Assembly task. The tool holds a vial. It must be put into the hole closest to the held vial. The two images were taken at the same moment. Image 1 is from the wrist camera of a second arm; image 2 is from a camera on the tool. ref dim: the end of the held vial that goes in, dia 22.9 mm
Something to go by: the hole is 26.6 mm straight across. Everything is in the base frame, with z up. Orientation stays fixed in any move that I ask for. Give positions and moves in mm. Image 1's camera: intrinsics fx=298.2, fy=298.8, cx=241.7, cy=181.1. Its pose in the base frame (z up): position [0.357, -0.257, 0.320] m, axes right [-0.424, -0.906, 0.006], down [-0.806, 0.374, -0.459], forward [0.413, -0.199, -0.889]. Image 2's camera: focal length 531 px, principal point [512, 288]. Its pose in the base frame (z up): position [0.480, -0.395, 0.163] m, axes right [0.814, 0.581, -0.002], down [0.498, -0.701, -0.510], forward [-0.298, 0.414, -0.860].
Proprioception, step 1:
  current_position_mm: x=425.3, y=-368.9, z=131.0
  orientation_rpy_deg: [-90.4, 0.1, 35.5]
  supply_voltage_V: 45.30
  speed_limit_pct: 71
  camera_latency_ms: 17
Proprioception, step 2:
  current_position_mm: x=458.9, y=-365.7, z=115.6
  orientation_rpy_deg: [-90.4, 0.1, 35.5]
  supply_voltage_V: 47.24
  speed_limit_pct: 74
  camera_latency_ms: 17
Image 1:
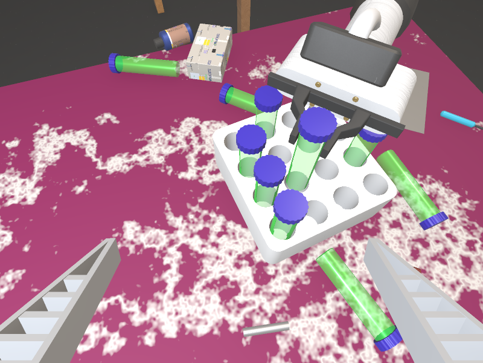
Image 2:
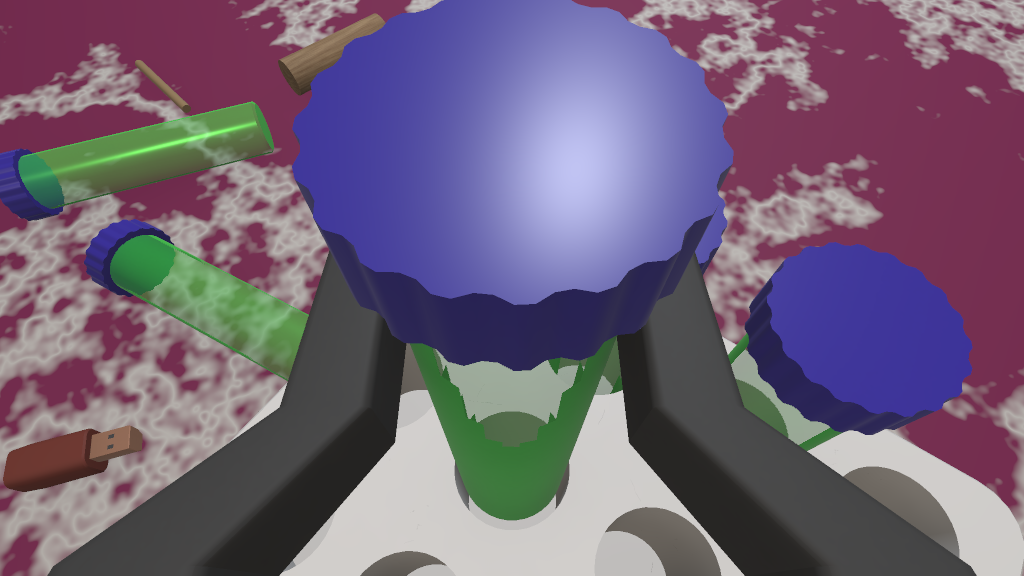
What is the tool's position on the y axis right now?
-365.7

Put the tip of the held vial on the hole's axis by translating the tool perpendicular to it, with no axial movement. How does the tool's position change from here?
x=0.0, y=0.0, z=0.0

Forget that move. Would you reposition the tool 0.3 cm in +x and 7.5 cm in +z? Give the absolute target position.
x=461.9, y=-365.7, z=190.6

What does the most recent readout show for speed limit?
74%

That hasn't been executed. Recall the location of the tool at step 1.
x=425.3, y=-368.9, z=131.0
